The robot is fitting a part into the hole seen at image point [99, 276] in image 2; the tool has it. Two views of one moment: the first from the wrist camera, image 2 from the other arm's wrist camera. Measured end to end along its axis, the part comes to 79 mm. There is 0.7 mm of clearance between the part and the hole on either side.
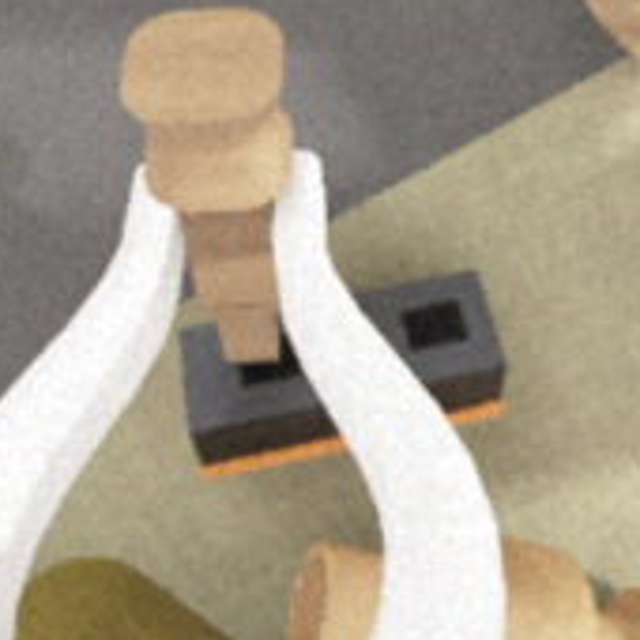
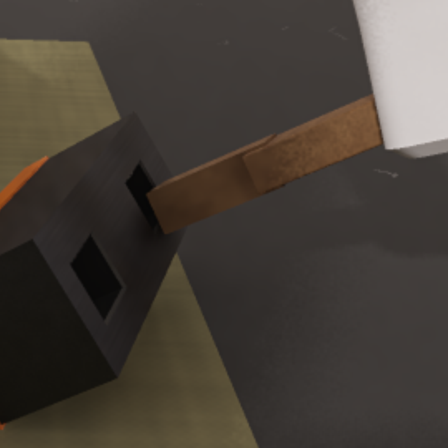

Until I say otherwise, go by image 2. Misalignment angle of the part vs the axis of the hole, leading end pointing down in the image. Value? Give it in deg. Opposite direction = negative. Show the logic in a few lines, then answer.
Leading end at [163, 208]
30 mm back along its center line: [349, 129]
If it were straight, that would be at [345, 119]
The difference has a component of 10.8 px down in the image
At about 6.96 px/mm, that's 10.8 / 6.96 = 1.6 mm
Its rear end leans asin(1.6 / 30) = 3° that way, so its leading end points up in the image
So: -3

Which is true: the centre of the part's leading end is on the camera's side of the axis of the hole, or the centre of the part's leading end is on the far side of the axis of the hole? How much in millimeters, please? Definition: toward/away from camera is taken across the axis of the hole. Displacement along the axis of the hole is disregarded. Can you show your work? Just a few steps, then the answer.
Image 2: leading end at [163, 208], hole at [99, 276]
Image 1: leading end at [253, 343], hole at [434, 323]
Let g be the gap along the axis, d the offset away from image 2's camera, and s the offset downward in image 2
s ≈ -4.9 mm
In image 2 it looks 13.6 mm out along the axis: 0.92 g + 0.38 d + 0.01 s = 13.6
In image 1 it looks -34.2 mm across the axis (right is positive): -1.0 d - 0.07 s = -34.2
Solving: g = 0.6 mm, d = 34.5 mm
So: 34.5 mm to the far side

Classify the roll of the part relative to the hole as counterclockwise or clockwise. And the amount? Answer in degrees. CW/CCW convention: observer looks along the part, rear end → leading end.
9 degrees clockwise

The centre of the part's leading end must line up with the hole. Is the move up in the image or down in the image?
Down

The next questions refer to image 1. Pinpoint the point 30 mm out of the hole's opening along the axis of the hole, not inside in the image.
[438, 244]

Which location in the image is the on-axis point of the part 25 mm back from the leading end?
[240, 273]

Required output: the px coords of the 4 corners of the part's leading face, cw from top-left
[229, 329], [277, 326], [277, 359], [228, 361]

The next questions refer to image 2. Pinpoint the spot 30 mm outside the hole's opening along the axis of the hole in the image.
[318, 174]

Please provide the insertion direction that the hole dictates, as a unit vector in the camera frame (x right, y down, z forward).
[-0.77, 0.40, 0.49]

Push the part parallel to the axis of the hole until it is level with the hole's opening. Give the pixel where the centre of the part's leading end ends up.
[161, 209]

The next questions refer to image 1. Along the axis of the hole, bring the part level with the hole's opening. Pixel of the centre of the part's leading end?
[253, 344]
